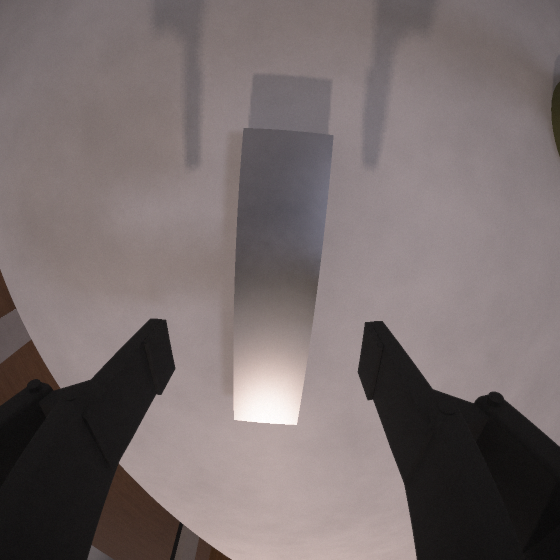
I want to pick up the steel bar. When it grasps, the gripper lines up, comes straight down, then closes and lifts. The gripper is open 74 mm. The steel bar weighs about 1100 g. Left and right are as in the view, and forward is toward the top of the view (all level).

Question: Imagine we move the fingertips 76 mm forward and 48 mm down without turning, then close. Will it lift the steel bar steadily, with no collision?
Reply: No.
